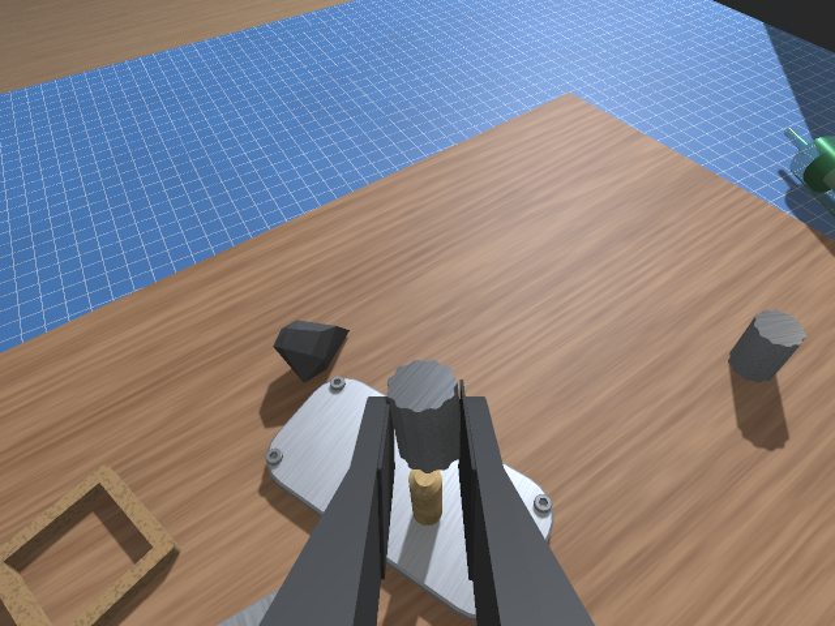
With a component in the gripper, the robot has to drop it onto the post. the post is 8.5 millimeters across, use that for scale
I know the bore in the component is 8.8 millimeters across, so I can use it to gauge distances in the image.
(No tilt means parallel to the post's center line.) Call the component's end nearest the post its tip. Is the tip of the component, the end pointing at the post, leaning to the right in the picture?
Yes
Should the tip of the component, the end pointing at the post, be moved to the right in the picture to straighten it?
No
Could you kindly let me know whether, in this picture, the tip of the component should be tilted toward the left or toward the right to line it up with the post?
The tip should be tilted toward the left.
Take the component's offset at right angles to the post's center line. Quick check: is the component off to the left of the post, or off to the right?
It's off to the right.
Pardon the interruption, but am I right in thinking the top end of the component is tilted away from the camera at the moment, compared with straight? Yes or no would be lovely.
Yes
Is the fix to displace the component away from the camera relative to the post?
No
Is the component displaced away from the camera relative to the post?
Yes
